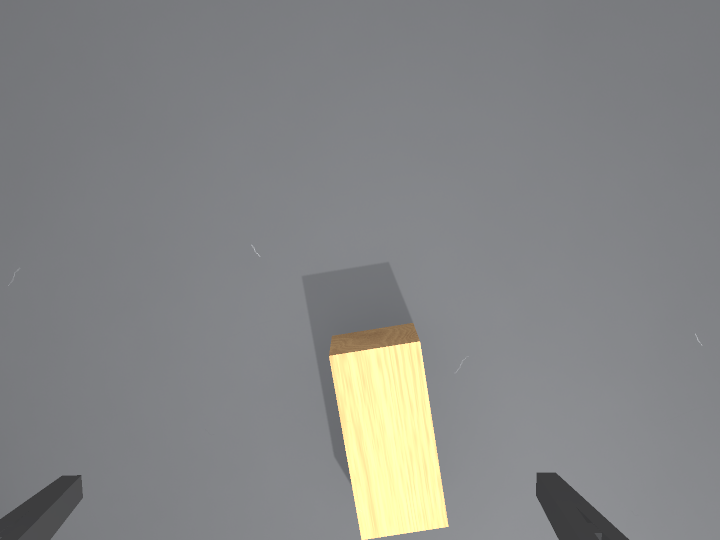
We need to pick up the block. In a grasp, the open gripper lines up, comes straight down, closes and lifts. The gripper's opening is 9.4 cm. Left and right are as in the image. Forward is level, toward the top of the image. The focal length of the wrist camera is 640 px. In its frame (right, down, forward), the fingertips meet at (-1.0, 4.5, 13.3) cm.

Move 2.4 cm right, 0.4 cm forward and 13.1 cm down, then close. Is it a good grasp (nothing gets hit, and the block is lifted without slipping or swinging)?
No

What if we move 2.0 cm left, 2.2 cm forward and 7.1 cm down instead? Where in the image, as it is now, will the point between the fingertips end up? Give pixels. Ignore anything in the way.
(260, 309)

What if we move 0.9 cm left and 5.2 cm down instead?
(290, 396)
